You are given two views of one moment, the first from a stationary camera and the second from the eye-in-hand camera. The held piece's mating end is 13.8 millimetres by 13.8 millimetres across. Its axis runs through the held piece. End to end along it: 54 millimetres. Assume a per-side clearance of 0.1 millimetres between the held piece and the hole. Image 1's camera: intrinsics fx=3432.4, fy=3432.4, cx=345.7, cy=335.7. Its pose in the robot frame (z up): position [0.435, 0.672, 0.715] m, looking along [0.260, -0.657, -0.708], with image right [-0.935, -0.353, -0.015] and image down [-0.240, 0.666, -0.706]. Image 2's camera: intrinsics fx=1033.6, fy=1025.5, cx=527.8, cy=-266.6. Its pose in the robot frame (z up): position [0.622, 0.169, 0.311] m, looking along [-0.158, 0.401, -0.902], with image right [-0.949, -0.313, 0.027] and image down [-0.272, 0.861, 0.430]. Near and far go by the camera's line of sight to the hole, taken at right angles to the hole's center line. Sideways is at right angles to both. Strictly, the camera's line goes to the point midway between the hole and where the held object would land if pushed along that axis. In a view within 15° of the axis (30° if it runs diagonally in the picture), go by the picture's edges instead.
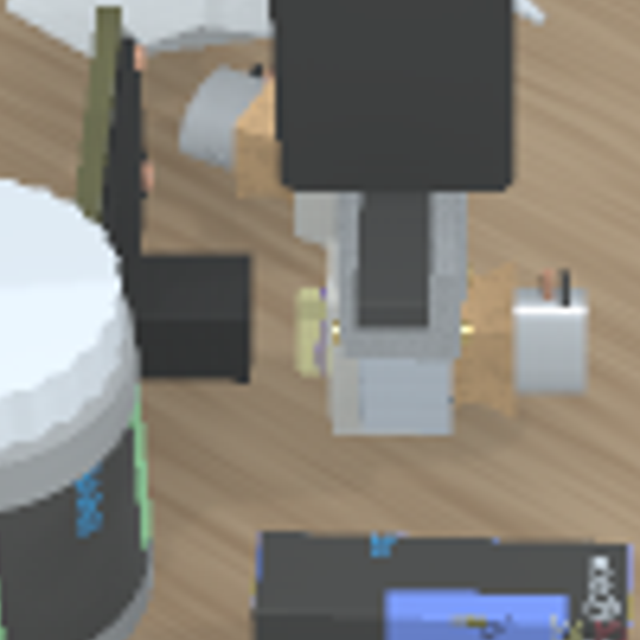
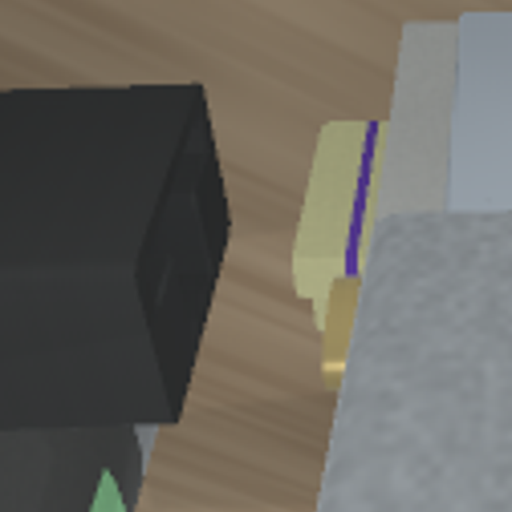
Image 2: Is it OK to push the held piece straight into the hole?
Not yet. Shift the held piece 3.8 mm to the near side. Then slide it straight in.

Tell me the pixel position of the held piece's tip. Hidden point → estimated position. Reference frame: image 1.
(298, 338)

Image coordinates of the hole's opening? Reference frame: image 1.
(250, 318)

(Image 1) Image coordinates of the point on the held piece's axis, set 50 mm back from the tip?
(561, 339)

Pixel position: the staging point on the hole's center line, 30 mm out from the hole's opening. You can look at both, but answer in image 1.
(407, 319)

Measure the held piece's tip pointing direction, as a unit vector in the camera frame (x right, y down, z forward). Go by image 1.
[-1.00, -0.01, 0.05]

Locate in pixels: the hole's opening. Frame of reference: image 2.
(189, 245)

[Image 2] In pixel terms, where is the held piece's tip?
(314, 246)

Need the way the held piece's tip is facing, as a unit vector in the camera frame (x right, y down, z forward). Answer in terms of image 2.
[-1.00, 0.01, -0.01]

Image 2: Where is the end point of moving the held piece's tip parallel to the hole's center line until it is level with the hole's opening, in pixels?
(202, 250)

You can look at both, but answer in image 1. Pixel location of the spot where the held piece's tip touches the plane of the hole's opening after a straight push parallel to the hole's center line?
(250, 337)
